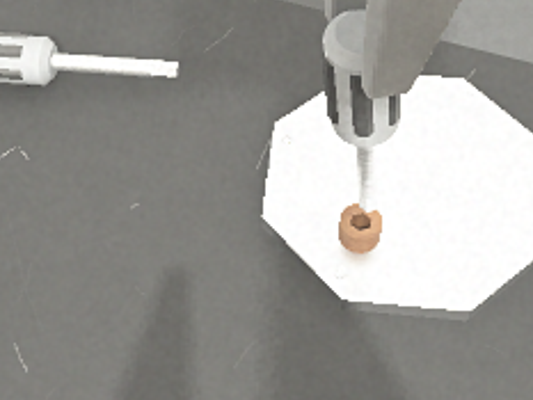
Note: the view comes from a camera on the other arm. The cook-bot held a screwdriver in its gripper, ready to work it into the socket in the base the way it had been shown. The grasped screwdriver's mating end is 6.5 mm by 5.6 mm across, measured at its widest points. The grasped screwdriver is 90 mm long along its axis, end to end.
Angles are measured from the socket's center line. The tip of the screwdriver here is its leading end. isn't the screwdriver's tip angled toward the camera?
no
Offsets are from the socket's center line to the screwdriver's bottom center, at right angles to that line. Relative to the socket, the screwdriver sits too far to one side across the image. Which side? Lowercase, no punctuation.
right
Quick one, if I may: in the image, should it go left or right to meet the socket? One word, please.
left
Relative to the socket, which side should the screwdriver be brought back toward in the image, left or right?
Left
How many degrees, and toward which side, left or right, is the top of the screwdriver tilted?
5 degrees, left
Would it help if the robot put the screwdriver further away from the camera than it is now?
Yes
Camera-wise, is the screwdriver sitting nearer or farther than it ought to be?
nearer
